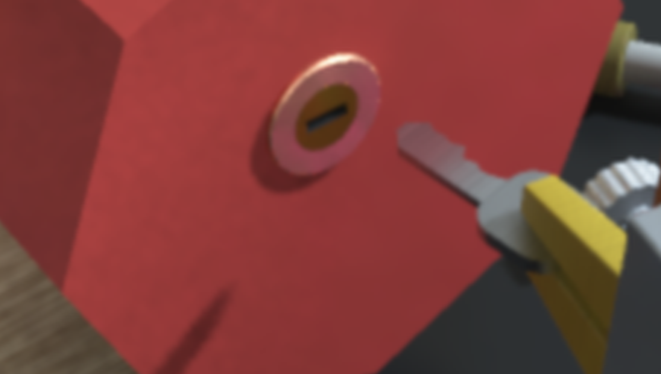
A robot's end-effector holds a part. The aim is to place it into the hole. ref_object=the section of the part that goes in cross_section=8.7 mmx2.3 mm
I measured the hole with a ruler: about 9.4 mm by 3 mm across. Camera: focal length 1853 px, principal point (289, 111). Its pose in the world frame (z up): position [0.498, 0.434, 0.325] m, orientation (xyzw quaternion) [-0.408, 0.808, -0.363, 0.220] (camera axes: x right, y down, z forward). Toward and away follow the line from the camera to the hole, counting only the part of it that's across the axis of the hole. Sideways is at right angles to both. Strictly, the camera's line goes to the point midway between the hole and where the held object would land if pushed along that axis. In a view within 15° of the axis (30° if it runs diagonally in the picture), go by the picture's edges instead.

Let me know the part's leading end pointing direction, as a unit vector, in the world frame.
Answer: [0.98, 0.17, 0.09]
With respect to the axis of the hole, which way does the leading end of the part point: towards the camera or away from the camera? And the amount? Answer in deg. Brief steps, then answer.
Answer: If it were straight, the part would be seen about 52° from end-on
It's seen about 62° from end-on
Its tail end leans 62 - 52 = 10° away from the camera, so its leading end points towards the camera
Answer: towards, 10°
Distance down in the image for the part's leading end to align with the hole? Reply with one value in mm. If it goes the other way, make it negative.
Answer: 7.0
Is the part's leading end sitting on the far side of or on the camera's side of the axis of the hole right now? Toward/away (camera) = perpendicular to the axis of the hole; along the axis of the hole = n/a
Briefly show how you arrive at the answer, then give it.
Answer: Leading end at (401, 130), hole at (326, 117)
Gap along the axis ≈ 10.9 mm
Pushed straight in, it lands at (366, 101)
Its miss has a component of 19.9 px away from the camera
Scale that way ≈ 3.39 px/mm
Offset = 19.9 / 3.39 = 5.9 mm
Answer: far side
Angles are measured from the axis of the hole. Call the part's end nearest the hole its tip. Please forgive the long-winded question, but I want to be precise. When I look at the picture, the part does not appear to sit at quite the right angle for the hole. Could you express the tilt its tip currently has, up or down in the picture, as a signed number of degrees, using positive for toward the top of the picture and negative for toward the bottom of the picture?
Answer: -6°
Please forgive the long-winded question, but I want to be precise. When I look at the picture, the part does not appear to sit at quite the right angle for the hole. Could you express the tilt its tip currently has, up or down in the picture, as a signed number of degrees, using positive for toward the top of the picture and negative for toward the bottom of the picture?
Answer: -6°
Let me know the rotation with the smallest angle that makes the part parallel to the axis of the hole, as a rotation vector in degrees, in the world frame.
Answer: [0, 5, -10]
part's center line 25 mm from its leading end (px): (505, 199)
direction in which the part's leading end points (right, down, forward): [-0.71, -0.49, 0.51]
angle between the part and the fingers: 19°
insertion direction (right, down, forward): [-0.57, -0.50, 0.65]
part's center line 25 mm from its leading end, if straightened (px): (488, 202)
